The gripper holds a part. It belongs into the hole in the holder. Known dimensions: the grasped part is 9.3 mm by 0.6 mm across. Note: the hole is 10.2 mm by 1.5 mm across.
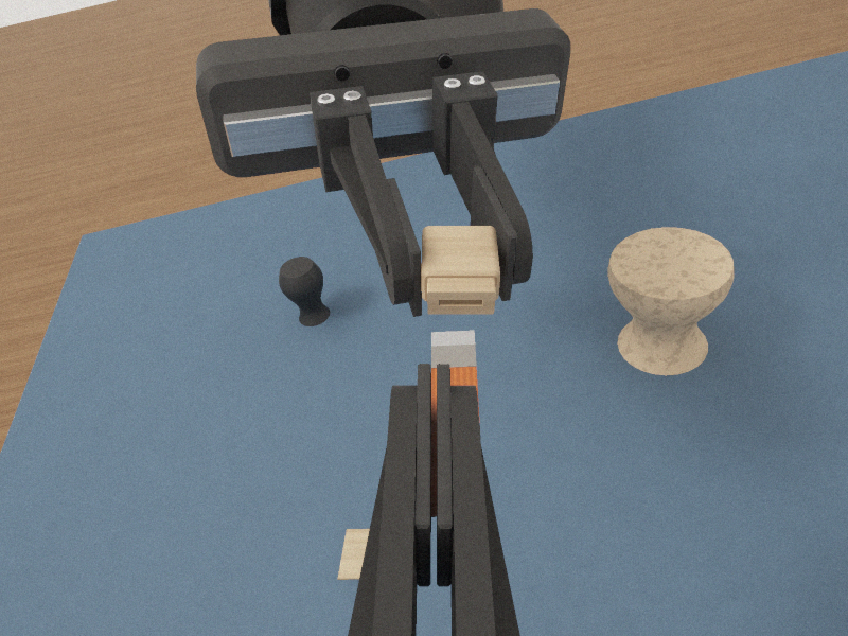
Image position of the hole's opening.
x=461, y=303

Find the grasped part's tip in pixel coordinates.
x=452, y=332

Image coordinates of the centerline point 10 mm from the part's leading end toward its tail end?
x=453, y=367

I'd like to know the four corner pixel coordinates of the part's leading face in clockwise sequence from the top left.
x=431, y=332, x=474, y=330, x=474, y=332, x=431, y=333

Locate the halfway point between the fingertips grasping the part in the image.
x=433, y=399

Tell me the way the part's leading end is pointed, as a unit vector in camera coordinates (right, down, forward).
[0.01, -0.72, 0.69]

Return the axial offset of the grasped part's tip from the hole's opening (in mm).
16.7 mm

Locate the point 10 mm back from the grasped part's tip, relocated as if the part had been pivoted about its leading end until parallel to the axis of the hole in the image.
x=453, y=367

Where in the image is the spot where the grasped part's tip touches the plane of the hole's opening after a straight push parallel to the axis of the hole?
x=451, y=279

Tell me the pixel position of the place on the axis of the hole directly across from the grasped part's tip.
x=463, y=355

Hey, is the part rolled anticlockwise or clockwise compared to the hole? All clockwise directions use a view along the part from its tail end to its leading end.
anticlockwise

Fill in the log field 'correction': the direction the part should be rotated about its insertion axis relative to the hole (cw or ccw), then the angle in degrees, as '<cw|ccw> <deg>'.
cw 4

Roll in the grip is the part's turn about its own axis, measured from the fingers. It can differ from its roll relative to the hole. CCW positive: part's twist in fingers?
+4°

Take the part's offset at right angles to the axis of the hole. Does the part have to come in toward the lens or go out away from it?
out

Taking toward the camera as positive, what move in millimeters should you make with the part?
-8.0 mm
